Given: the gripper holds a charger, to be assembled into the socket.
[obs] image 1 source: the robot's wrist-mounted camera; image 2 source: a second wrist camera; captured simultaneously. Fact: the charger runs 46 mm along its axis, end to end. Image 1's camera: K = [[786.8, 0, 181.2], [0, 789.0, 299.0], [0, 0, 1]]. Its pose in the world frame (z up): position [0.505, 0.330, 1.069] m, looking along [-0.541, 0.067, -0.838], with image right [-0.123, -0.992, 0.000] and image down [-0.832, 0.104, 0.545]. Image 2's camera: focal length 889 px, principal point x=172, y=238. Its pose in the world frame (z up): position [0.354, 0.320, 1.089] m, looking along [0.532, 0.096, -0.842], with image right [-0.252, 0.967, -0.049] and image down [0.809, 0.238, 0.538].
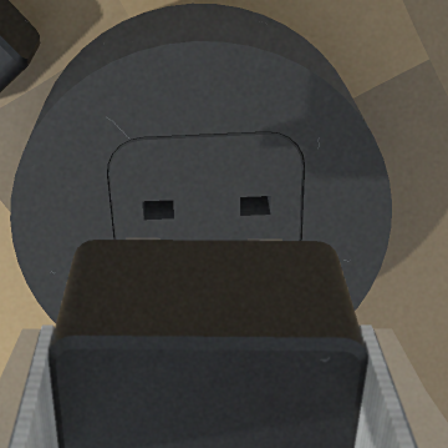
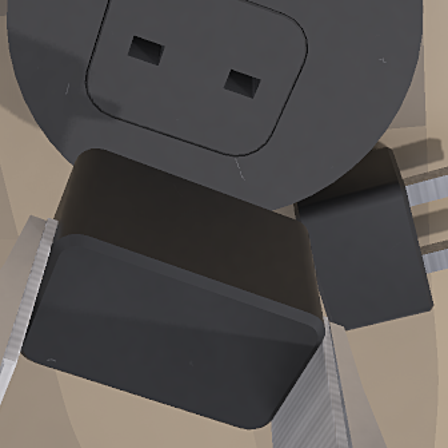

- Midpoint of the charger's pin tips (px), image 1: x=203, y=246
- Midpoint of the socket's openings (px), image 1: x=206, y=208
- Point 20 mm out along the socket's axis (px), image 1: x=209, y=251
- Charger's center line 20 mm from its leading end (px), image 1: x=204, y=307
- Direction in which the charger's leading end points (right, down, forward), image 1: [0.01, -0.54, 0.84]
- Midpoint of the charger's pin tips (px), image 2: x=178, y=185
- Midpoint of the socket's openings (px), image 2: x=194, y=67
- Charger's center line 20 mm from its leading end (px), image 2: x=174, y=244
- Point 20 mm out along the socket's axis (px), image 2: x=191, y=106
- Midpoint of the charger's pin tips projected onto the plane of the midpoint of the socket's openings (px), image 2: x=185, y=108
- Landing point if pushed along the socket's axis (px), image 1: x=200, y=168
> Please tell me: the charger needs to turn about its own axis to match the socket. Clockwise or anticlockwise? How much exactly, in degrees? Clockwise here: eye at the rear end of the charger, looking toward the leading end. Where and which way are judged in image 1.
2.7 degrees anticlockwise
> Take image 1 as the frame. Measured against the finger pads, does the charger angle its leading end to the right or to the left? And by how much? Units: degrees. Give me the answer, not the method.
0.9 degrees right
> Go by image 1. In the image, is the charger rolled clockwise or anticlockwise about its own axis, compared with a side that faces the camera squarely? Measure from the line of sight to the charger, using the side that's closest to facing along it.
Clockwise
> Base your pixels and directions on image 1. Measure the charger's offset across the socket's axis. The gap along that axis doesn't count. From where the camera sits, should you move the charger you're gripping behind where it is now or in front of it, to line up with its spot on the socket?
Behind
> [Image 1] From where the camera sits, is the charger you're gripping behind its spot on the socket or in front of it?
In front
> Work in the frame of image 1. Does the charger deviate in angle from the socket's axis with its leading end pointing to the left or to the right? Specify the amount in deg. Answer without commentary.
0.9 degrees right
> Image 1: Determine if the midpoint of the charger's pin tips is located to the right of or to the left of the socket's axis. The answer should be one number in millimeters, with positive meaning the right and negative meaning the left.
-1.1
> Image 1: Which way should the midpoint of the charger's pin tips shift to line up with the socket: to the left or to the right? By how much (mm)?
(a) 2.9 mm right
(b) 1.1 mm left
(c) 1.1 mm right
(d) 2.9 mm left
c
